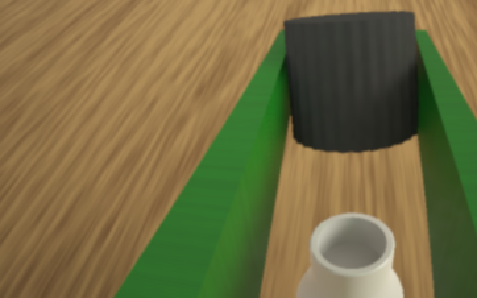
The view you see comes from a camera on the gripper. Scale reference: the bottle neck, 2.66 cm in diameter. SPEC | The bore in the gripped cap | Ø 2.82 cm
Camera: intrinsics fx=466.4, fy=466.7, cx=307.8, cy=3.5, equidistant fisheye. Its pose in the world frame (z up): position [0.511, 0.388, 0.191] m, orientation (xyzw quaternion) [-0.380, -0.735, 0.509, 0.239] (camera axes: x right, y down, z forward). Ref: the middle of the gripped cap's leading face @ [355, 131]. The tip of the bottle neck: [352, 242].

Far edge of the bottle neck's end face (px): [353, 213]
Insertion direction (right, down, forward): [0.04, 0.93, 0.37]
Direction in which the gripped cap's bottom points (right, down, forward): [0.07, 1.00, 0.03]
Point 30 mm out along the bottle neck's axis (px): [354, 173]
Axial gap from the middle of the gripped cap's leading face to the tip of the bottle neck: 45.1 mm
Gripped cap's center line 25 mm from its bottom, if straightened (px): [357, 43]
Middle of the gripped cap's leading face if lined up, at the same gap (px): [355, 130]
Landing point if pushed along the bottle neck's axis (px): [352, 242]
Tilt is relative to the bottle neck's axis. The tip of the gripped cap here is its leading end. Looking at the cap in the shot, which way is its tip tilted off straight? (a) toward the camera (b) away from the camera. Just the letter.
a
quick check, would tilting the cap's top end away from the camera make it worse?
yes
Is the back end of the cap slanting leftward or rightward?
It slants leftward.
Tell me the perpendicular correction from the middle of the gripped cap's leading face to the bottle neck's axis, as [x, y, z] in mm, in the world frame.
[-0.2, -0.2, 0.0]
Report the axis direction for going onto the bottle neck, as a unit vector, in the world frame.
[0.00, 0.00, -1.00]
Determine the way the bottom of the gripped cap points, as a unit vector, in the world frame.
[0.25, 0.23, -0.94]
